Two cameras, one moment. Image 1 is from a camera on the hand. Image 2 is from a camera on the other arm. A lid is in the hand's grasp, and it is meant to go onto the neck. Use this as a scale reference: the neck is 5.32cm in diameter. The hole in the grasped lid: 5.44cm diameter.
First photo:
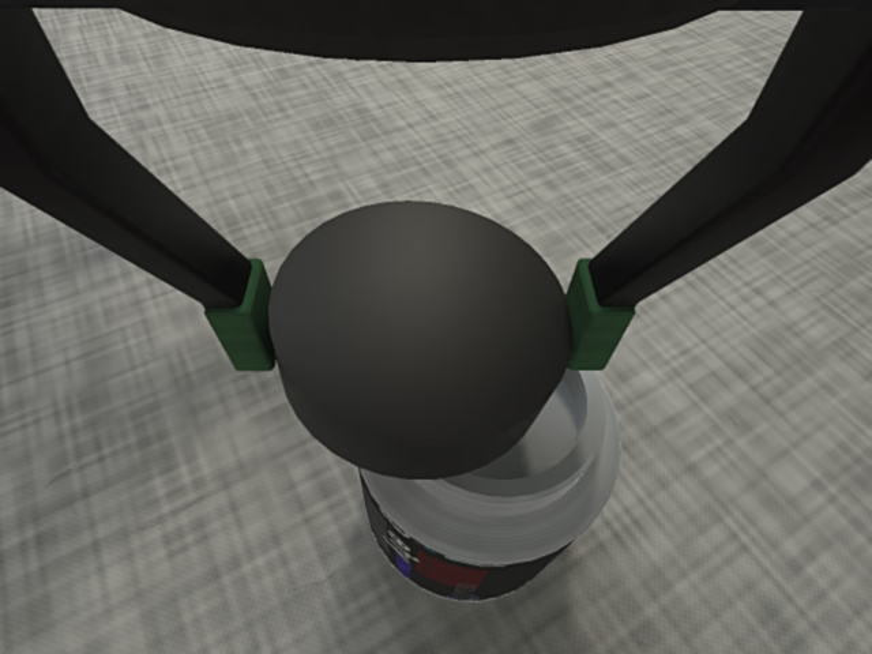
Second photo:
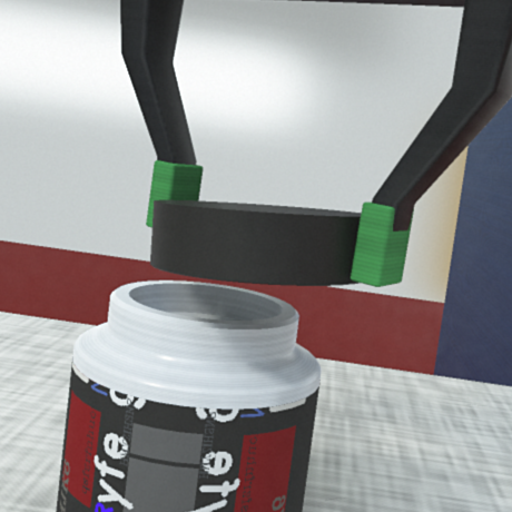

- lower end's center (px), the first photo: (416, 348)
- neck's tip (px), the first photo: (495, 389)
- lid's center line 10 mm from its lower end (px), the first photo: (421, 322)
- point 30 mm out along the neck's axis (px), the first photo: (517, 312)
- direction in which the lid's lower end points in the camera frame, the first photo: [-0.11, 0.58, 0.81]
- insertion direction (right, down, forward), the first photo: [-0.03, 0.59, 0.81]
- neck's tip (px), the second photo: (206, 300)
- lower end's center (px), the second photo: (261, 269)
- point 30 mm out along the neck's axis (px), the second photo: (219, 195)
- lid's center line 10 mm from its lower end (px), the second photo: (263, 232)
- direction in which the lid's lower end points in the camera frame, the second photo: [-0.07, 1.00, 0.04]
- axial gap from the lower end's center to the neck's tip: 12.9 mm
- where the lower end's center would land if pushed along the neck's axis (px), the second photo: (255, 316)
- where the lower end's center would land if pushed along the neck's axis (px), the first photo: (415, 378)
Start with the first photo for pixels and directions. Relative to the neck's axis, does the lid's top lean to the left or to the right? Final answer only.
right
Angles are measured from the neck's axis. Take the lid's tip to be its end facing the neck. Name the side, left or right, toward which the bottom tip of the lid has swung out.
left
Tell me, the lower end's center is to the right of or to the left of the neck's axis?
left
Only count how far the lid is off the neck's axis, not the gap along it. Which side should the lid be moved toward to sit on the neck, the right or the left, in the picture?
right
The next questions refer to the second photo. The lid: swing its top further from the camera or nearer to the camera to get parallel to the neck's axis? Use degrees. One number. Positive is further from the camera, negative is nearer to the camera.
-3
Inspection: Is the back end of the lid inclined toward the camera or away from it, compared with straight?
The back end is inclined 3° away from the camera.
